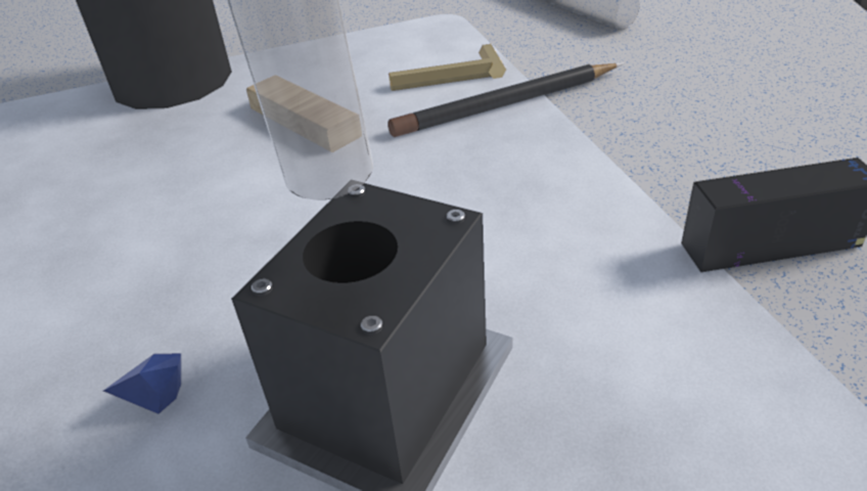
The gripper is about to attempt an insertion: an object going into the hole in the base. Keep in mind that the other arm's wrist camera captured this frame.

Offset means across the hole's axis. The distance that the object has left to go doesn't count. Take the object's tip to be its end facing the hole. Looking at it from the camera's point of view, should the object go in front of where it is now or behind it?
front
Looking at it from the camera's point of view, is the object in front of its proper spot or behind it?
behind
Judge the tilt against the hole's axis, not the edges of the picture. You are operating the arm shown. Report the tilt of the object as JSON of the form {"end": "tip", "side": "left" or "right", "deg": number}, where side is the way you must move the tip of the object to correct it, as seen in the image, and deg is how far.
{"end": "tip", "side": "left", "deg": 3}
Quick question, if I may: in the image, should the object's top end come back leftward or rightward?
It should come back 3° rightward.
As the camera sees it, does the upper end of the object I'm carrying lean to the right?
No
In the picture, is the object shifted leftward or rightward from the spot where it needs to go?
It's shifted leftward.
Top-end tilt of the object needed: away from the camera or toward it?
The top end needs tilting 2° away from the camera.
